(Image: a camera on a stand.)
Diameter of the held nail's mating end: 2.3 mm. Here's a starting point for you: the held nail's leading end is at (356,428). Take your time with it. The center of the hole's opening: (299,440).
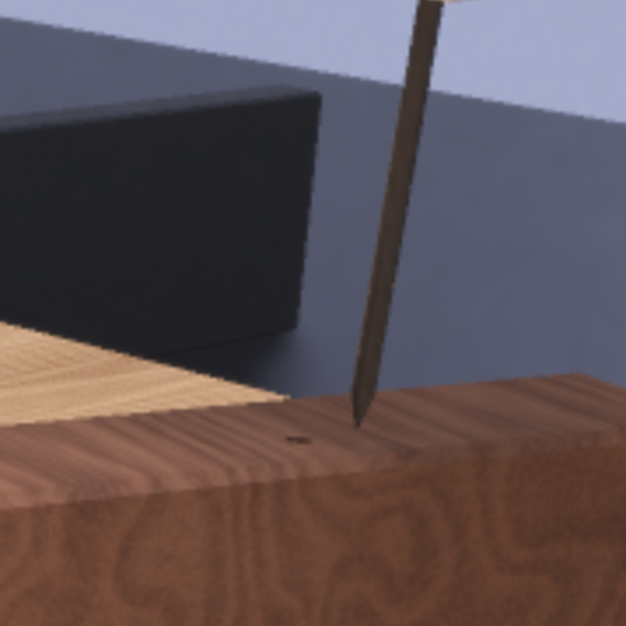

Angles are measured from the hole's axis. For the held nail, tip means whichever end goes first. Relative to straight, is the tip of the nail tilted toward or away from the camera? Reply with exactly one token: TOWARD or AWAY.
AWAY

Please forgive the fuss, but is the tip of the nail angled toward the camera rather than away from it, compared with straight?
No

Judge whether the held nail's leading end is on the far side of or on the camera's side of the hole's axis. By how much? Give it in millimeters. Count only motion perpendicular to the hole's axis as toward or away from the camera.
Camera's side, 1.9 mm

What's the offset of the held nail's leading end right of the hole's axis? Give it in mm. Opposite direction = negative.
5.2

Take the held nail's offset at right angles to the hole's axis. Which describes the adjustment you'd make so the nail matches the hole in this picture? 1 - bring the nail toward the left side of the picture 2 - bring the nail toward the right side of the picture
1

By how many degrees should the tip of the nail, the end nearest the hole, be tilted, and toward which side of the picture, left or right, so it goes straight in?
3.0° to the right
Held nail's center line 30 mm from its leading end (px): (415,91)
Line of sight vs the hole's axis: 76.4 degrees
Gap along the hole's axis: 1.9 mm
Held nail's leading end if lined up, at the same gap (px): (301,419)
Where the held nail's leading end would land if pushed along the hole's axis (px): (354,449)
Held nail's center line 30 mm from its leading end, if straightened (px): (397,85)
